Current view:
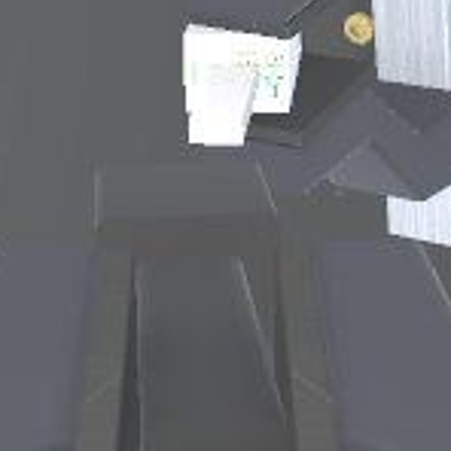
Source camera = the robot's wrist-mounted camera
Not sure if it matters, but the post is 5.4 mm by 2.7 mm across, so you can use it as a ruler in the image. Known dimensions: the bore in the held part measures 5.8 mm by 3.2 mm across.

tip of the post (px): x=214, y=133
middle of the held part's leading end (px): x=179, y=223
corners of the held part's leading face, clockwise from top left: x=96, y=165, x=259, y=159, x=259, y=277, x=100, y=283
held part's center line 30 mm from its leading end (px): x=207, y=396
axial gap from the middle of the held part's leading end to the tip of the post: 28 mm
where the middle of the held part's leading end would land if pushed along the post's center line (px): x=222, y=107
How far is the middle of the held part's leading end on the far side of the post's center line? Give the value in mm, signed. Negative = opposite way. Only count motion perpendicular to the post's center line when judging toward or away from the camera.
-3
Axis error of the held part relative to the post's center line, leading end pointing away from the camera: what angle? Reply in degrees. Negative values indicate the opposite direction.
8.6
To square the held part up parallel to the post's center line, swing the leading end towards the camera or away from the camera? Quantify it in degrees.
towards, 8.6°
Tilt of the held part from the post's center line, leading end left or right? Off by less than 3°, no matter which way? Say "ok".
left
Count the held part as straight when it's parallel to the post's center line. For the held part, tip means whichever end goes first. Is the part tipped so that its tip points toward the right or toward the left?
Its tip points toward the left.
